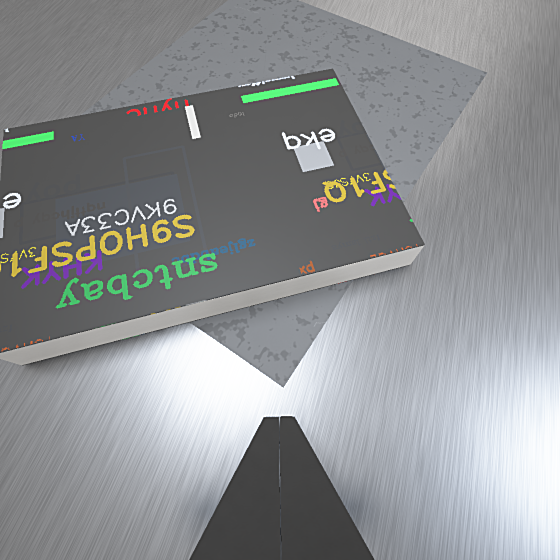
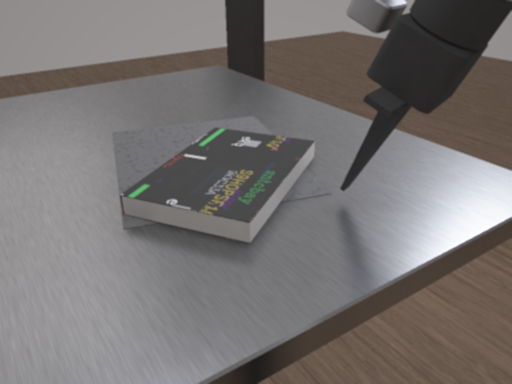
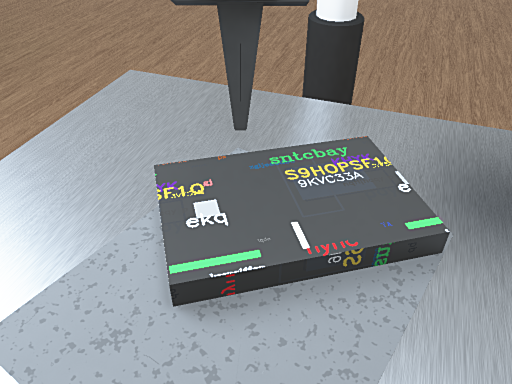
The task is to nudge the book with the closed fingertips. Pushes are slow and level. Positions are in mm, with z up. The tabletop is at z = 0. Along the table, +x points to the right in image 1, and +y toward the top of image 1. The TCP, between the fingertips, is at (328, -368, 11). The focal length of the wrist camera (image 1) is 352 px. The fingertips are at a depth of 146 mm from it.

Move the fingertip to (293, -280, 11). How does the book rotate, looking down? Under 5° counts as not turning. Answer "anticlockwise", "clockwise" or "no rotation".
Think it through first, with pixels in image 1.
The push goes from (279, 420) to (212, 238).
In image 1, it goes mostly up.
The center of mass is at (200, 195).
The push's line passes through the center of mass.
Pushing up, through the center of mass, slides it with almost no turn.
Answer: no rotation
